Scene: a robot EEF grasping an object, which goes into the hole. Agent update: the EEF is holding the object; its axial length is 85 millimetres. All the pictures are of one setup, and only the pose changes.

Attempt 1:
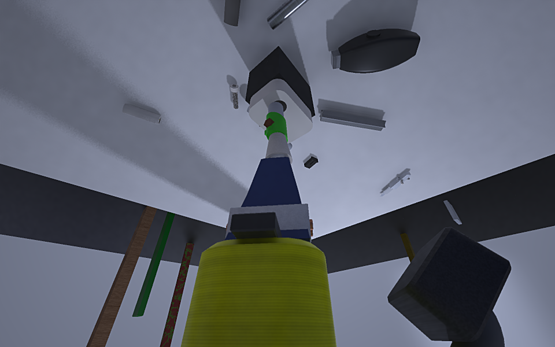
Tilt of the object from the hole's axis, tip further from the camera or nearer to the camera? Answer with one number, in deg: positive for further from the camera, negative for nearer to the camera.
-1.9
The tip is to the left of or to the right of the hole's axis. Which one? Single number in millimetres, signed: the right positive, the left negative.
-3.1
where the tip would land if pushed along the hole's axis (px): (275, 107)

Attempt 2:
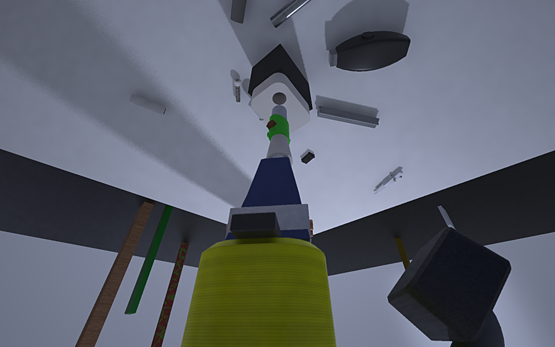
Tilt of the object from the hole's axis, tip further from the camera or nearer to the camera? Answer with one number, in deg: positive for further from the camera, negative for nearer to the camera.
0.0
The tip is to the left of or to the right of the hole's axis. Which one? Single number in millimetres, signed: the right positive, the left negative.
0.0
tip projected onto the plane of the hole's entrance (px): (279, 98)
